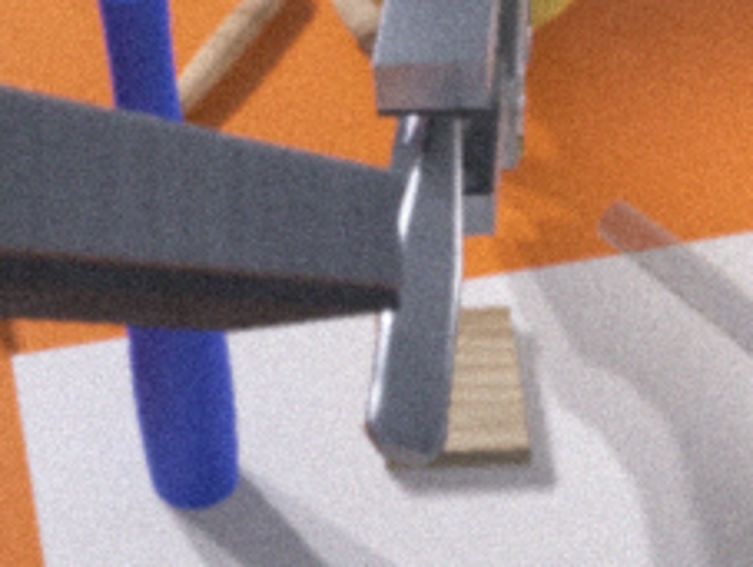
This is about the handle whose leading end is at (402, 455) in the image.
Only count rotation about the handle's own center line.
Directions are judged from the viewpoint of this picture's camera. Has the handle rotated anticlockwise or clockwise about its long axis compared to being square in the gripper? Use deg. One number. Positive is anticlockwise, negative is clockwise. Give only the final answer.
-22

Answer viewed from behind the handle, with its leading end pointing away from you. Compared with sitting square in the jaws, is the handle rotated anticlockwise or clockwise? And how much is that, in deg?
anticlockwise, 22°

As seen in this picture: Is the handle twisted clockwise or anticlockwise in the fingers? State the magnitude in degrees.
clockwise, 22°
